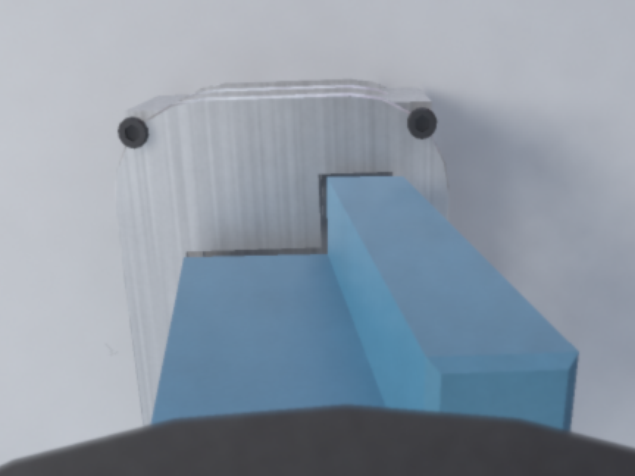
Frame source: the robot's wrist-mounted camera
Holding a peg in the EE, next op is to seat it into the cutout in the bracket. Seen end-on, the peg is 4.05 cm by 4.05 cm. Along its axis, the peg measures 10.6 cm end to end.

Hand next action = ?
Swing the peg's back end 6° to the left, pivoting on its tip. Shift the peg 1 mm to the left and 1 mm toward the bottom of the picture. Then guide it straight in.
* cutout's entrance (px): (291, 281)
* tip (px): (293, 287)
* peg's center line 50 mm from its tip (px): (312, 373)
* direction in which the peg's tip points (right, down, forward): [-0.10, -0.44, 0.89]
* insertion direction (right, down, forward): [0.00, -0.44, 0.90]
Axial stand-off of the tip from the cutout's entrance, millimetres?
Unclear from nearly end-on: about 0 to 15 mm. A look from the side would settle it.
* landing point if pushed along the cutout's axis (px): (296, 275)
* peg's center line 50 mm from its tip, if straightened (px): (277, 373)
